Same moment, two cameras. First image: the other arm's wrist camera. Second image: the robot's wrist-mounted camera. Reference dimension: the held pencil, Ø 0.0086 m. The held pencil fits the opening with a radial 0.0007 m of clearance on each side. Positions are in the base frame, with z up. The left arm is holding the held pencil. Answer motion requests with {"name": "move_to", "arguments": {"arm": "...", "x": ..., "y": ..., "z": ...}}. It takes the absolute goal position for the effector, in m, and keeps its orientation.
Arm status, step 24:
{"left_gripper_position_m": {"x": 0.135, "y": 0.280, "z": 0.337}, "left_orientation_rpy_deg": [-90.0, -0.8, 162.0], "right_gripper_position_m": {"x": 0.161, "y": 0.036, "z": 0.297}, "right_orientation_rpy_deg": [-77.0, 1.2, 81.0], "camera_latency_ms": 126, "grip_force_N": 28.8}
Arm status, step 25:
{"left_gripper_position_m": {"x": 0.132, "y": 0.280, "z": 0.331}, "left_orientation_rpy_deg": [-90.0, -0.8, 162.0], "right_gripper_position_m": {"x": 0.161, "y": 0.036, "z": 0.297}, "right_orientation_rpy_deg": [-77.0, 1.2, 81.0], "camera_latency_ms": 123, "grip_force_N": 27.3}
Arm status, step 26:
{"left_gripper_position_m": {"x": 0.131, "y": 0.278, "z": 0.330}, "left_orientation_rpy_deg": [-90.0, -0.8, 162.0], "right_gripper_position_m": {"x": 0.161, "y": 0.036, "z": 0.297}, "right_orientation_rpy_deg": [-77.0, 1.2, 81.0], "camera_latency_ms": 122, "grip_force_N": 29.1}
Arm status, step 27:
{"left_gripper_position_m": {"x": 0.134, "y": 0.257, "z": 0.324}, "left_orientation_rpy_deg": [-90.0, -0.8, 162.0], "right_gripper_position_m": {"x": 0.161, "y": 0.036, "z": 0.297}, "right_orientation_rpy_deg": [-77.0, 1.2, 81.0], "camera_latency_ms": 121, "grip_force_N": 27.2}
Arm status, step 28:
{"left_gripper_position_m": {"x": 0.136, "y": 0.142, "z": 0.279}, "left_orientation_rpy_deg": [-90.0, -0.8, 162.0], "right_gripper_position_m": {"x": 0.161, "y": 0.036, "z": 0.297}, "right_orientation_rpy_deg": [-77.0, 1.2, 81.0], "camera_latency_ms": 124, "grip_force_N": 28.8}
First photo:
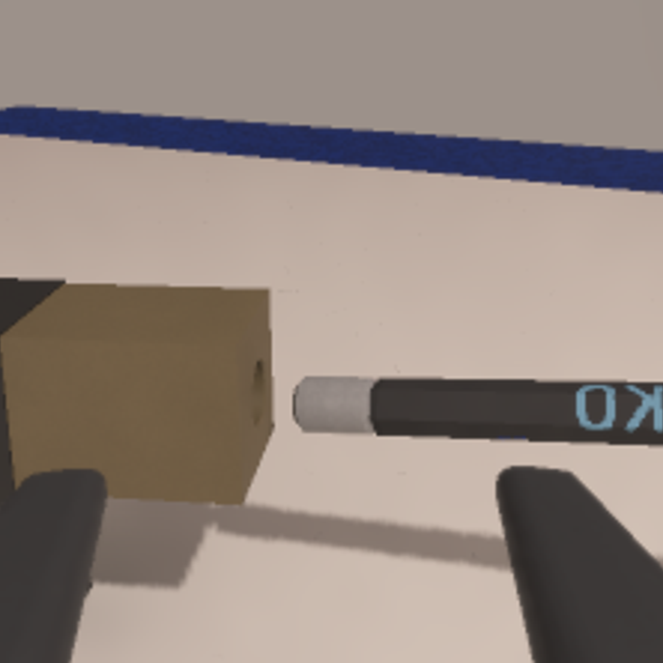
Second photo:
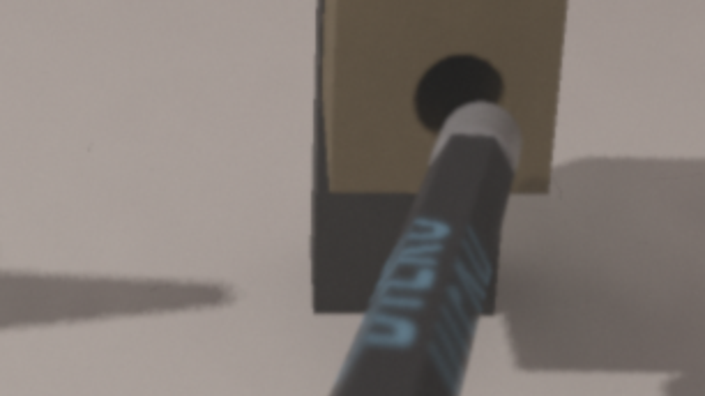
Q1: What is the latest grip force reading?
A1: 28.8 N

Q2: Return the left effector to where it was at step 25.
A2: {"name": "move_to", "arguments": {"arm": "left", "x": 0.132, "y": 0.280, "z": 0.331}}
